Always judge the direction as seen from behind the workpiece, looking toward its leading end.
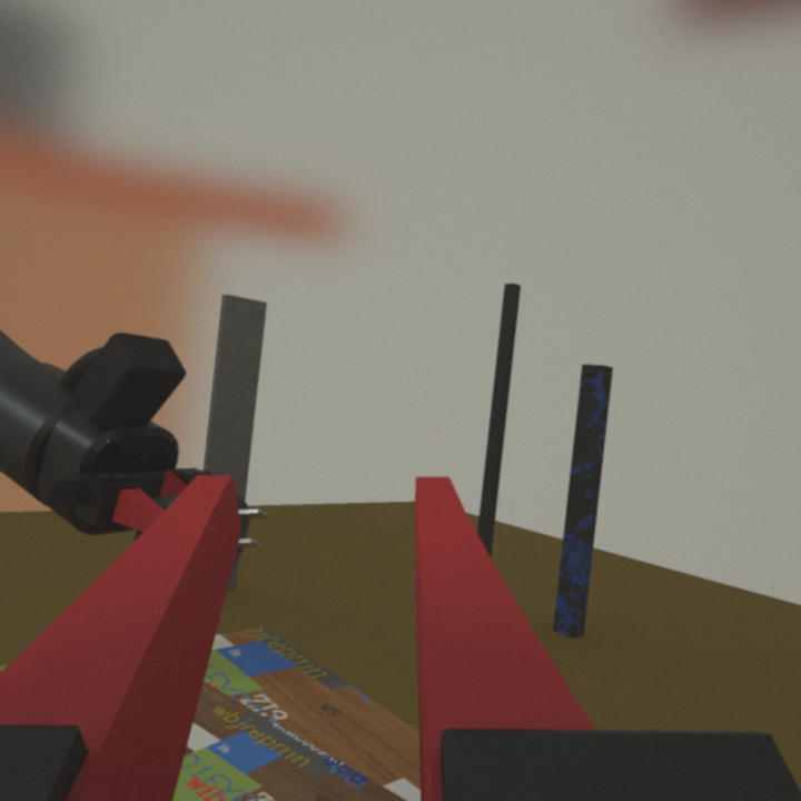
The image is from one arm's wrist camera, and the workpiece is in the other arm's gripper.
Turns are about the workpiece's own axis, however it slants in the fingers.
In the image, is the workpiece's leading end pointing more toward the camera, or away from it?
toward
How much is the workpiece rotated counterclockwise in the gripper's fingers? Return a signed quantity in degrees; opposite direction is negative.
24
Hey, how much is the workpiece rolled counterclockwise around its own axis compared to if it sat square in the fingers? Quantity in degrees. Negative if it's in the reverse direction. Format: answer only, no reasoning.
24
